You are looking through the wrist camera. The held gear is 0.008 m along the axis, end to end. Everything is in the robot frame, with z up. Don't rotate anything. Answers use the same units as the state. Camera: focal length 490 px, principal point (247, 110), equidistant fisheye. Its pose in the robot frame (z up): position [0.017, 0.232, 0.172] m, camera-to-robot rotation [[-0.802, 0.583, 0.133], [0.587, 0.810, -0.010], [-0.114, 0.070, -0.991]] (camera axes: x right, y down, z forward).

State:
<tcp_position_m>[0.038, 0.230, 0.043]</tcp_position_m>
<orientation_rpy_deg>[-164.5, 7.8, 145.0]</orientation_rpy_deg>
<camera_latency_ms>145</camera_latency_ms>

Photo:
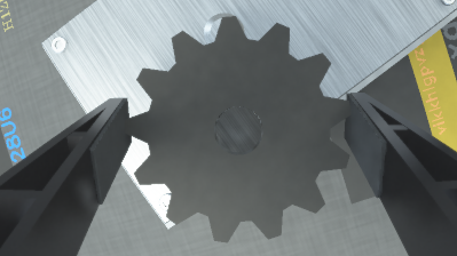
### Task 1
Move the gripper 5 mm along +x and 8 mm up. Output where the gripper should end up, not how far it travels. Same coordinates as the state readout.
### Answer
[0.043, 0.230, 0.051]
